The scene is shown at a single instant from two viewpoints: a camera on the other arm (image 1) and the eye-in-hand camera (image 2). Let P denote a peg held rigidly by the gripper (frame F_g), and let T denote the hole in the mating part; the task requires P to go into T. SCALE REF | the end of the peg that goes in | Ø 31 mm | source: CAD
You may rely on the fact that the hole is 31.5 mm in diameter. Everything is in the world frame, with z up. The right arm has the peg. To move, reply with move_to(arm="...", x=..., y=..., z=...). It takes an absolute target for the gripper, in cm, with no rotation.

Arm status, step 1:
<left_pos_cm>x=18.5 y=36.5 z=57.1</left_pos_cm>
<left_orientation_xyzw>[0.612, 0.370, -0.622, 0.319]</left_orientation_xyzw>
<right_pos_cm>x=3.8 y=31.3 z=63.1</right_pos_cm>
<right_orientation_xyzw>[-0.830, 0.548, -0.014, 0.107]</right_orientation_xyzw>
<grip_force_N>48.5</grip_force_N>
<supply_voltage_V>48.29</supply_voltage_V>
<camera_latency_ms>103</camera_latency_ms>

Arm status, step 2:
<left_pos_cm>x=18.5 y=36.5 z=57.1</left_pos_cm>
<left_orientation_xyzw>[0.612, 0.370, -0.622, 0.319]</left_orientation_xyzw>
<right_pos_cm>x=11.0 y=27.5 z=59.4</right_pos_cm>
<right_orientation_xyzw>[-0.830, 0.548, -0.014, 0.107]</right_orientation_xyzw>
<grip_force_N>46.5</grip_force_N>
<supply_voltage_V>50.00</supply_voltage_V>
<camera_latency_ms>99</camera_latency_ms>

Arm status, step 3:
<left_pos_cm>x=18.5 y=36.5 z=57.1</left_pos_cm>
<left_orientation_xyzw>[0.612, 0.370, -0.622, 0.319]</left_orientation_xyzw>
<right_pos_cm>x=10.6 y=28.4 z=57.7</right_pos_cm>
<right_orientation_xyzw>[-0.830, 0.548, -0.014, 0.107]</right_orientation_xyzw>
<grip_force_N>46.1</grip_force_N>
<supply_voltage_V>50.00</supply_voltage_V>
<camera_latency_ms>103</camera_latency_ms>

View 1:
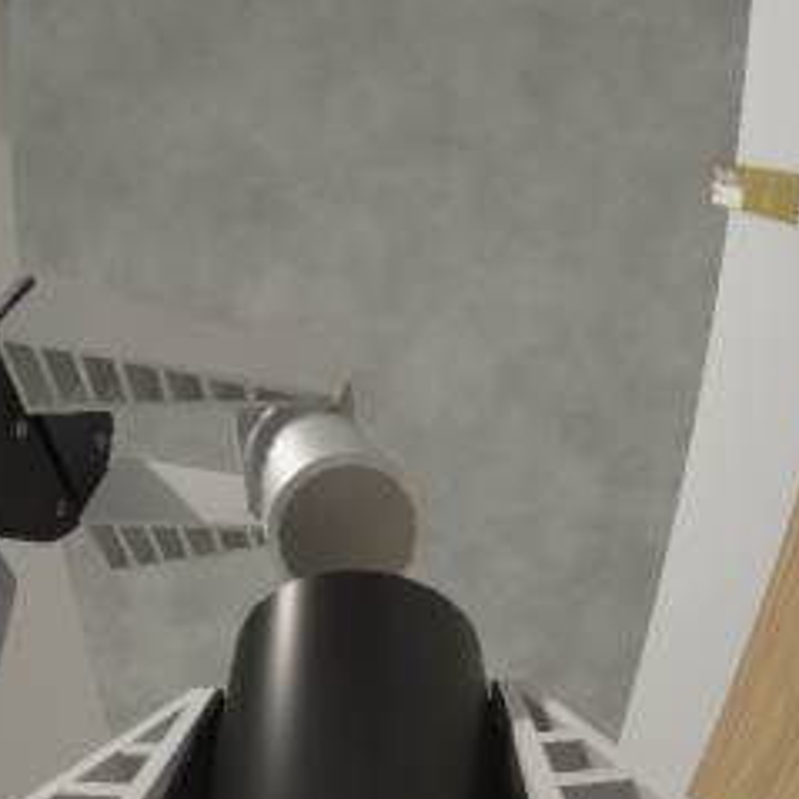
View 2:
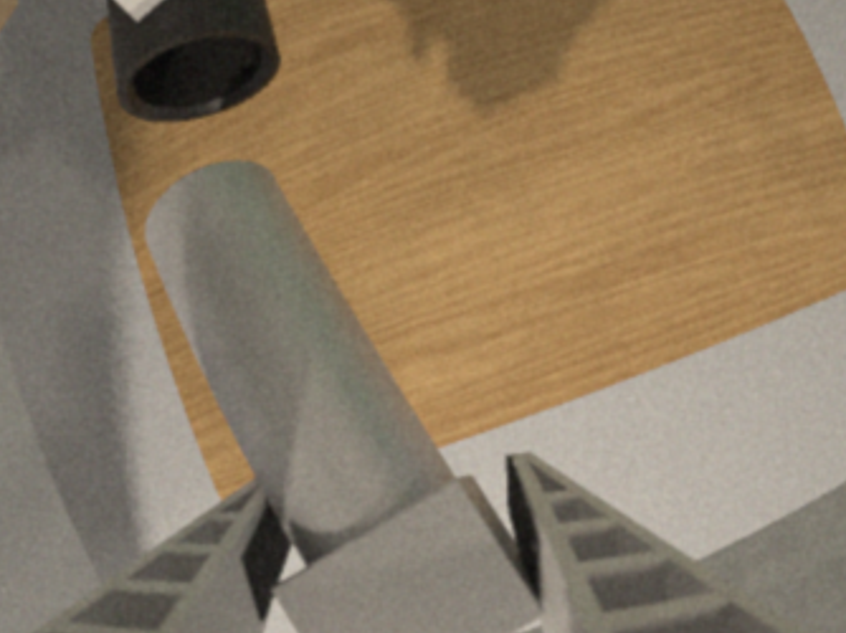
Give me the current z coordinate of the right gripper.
57.7
